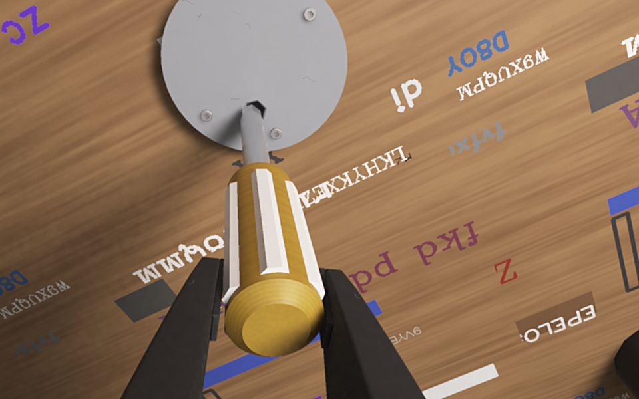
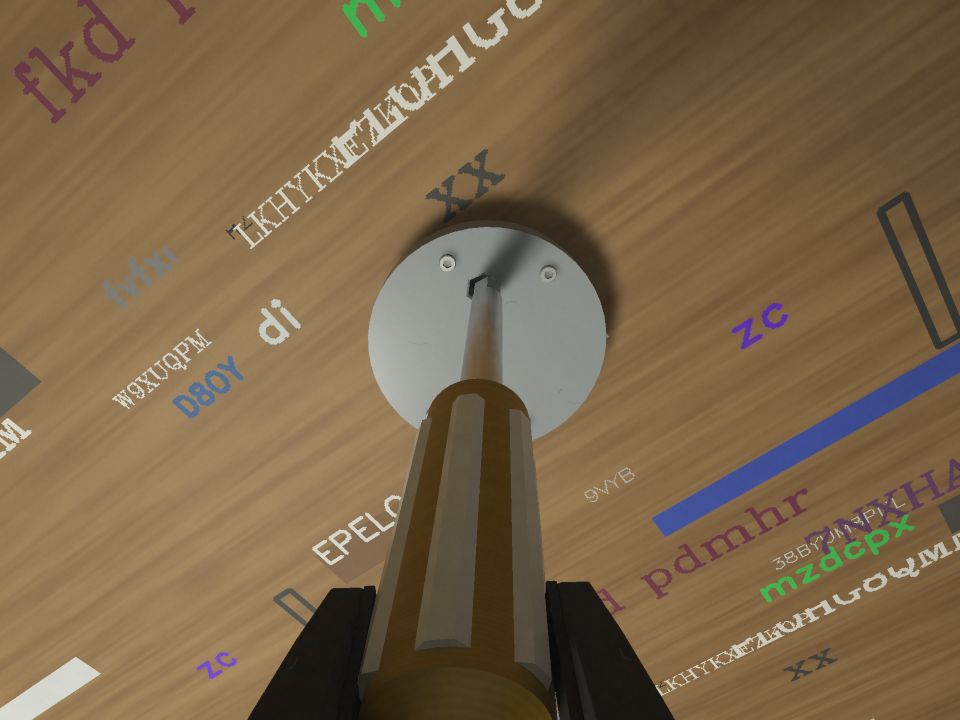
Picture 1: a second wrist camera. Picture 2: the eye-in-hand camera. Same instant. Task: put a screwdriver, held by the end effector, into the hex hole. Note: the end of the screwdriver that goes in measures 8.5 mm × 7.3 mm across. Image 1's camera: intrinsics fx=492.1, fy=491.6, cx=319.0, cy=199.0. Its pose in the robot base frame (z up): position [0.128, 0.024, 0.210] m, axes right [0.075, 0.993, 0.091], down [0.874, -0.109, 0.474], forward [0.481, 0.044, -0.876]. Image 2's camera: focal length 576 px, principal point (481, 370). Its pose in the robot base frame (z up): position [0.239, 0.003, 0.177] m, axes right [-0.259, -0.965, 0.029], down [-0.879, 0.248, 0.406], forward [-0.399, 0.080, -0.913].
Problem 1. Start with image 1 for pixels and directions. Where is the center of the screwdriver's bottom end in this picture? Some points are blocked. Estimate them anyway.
(250, 114)
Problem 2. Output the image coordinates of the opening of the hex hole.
(254, 111)
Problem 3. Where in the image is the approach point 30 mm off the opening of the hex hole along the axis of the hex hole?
(252, 137)
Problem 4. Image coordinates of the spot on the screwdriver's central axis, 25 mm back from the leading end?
(252, 134)
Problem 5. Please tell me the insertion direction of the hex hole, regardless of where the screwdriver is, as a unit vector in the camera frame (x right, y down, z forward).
[-0.09, -0.47, 0.88]
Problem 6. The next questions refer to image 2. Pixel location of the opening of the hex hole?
(482, 289)
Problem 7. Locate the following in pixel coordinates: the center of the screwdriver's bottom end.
(487, 289)
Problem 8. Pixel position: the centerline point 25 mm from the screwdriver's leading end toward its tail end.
(485, 321)
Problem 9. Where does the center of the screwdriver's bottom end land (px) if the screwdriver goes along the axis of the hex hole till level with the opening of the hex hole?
(487, 287)
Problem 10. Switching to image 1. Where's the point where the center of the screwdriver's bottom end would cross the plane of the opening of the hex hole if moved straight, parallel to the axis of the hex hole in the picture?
(250, 112)
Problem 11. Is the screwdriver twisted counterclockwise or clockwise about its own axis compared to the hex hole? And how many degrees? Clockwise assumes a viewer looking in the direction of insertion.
7° counterclockwise
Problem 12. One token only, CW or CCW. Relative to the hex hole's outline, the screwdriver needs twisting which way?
CW
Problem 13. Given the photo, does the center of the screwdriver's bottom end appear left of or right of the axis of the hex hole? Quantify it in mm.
1.5 mm left
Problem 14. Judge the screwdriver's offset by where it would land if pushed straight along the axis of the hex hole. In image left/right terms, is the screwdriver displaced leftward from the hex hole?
Yes
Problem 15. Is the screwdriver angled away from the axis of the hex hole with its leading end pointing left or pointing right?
left
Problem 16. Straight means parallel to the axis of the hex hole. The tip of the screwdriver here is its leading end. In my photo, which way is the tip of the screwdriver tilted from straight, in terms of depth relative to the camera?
Away from the camera
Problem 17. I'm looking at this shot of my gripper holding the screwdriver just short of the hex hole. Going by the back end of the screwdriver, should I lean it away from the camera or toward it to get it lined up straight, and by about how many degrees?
Away from the camera, 2°
